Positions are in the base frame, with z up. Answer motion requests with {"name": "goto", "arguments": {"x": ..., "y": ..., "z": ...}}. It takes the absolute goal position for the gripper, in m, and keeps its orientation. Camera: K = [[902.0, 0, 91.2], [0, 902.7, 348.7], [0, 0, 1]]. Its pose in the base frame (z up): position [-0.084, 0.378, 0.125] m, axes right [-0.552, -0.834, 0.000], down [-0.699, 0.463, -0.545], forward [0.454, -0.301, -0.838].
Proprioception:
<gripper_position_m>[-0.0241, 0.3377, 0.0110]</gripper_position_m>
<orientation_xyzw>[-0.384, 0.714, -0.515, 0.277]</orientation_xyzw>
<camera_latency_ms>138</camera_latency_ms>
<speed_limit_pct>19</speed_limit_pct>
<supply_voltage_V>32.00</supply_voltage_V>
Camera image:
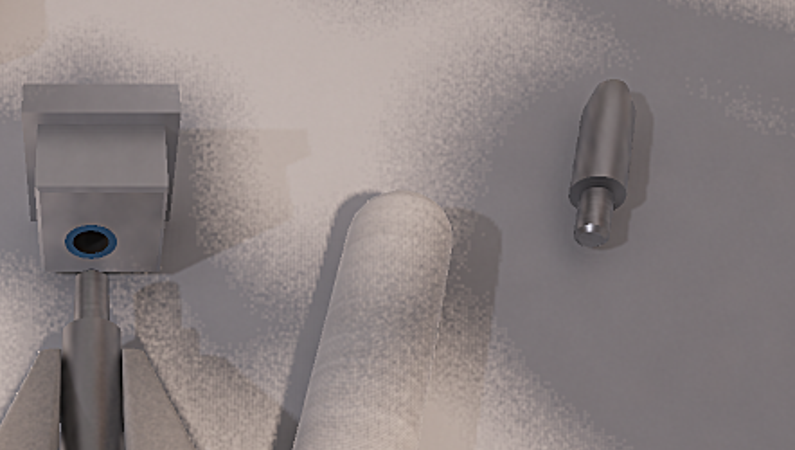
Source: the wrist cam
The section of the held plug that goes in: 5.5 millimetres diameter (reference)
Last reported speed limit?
19%
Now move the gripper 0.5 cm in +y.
{"name": "goto", "arguments": {"x": -0.0241, "y": 0.3427, "z": 0.0110}}
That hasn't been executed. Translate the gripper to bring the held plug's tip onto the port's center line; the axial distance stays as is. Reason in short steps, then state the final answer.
Now at [-0.0241, 0.3377, 0.0110]
Move by [0.0001, 0.0001, 0.0000]
x: -0.0241 + 0.0001 = -0.0240
y: 0.3377 + 0.0001 = 0.3378
z: 0.0110 + 0.0000 = 0.0110
So: {"name": "goto", "arguments": {"x": -0.0240, "y": 0.3378, "z": 0.0110}}
